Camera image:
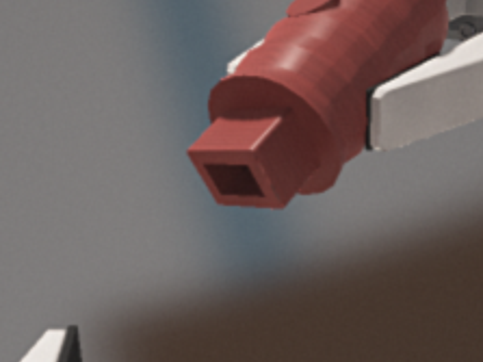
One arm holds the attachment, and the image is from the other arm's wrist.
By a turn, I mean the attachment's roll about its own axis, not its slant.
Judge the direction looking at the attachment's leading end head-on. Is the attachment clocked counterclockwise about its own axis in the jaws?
Yes
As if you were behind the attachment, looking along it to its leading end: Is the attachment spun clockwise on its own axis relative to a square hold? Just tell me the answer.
Yes
